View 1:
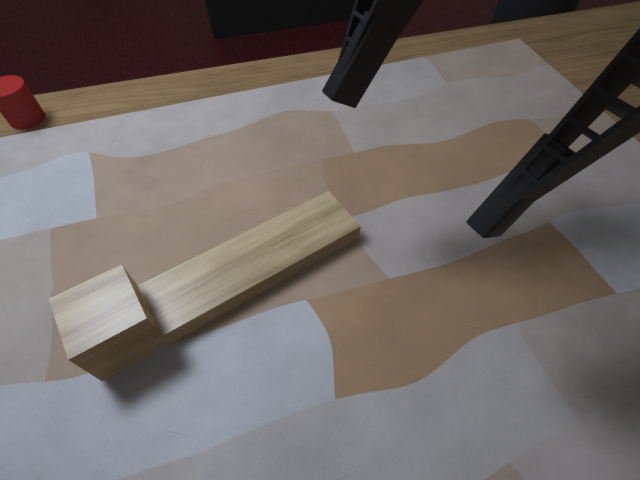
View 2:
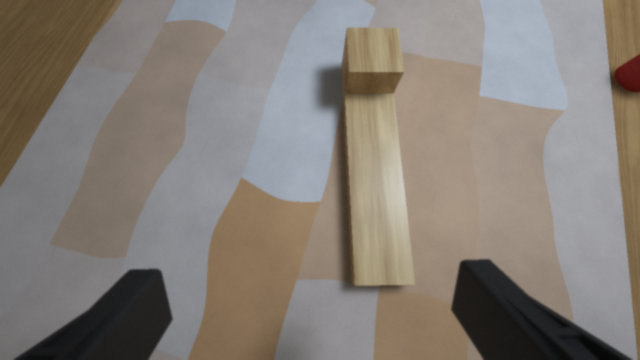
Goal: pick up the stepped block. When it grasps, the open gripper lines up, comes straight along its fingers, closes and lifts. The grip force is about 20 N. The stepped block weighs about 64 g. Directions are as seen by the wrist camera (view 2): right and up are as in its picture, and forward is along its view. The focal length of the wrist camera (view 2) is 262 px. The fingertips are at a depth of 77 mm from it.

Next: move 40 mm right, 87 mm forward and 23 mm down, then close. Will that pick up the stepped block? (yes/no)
yes

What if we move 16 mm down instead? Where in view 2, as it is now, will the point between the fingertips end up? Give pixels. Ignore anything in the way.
[313, 343]

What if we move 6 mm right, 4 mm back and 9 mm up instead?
[333, 262]

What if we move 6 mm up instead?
[313, 268]

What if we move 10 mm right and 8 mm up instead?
[347, 264]

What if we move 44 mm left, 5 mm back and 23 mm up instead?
[155, 212]

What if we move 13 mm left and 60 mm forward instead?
[291, 242]

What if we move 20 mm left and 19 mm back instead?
[221, 325]

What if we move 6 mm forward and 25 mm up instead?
[314, 202]
